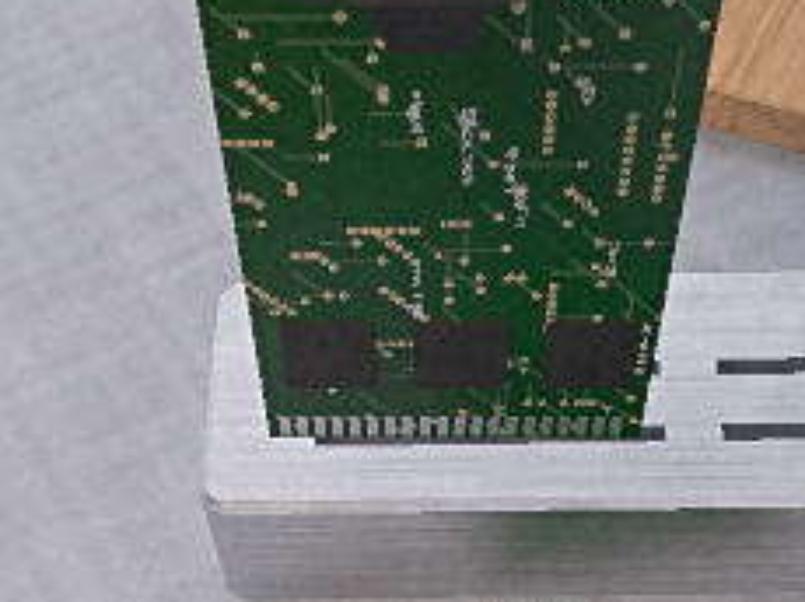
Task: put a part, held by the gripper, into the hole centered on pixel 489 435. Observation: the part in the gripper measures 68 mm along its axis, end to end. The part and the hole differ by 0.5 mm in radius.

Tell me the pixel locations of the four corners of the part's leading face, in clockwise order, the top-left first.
(272, 426), (636, 426), (637, 437), (272, 437)
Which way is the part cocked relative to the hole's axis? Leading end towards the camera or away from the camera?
away
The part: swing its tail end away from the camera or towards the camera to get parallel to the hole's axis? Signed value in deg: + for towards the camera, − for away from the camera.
-2
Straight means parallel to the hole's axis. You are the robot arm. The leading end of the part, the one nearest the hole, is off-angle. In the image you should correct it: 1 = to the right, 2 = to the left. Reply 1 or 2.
1
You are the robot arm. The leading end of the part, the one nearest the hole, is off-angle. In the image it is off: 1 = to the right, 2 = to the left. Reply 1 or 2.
2
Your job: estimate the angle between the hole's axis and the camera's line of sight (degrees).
39
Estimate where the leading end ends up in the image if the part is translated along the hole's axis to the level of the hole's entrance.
(457, 490)
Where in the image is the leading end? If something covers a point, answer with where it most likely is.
(454, 432)
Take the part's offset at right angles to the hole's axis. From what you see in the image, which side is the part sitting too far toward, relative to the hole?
The left
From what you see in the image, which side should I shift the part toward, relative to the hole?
The right
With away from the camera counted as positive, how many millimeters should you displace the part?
8 mm
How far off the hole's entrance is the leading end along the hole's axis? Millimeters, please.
11 mm
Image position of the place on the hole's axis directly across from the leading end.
(489, 375)
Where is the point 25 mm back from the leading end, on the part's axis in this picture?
(456, 279)
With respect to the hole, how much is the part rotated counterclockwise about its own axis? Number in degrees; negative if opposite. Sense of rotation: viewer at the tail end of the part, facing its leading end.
0
